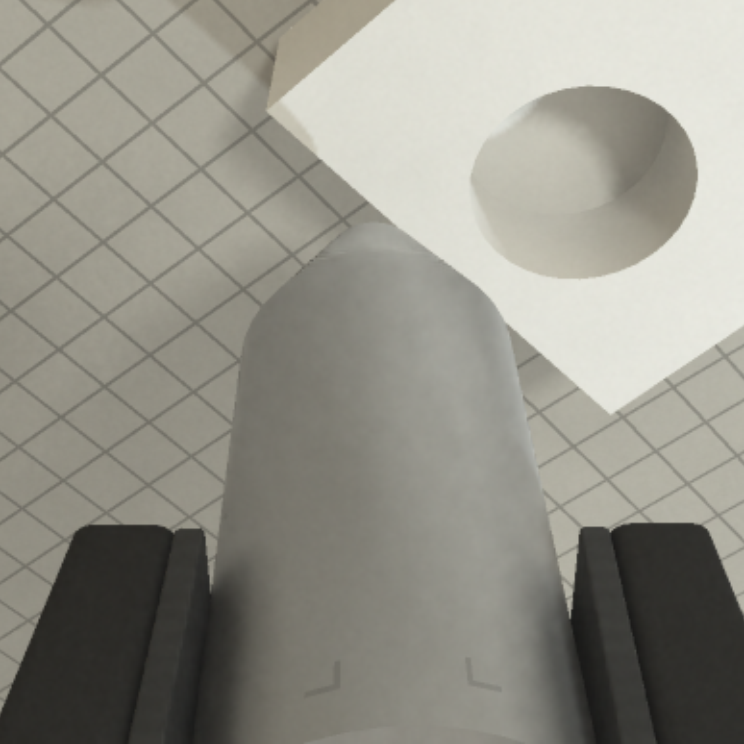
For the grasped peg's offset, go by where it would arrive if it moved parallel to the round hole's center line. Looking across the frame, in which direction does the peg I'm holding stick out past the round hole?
To the left.
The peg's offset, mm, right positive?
-29.0 mm
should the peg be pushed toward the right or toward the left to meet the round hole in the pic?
toward the right
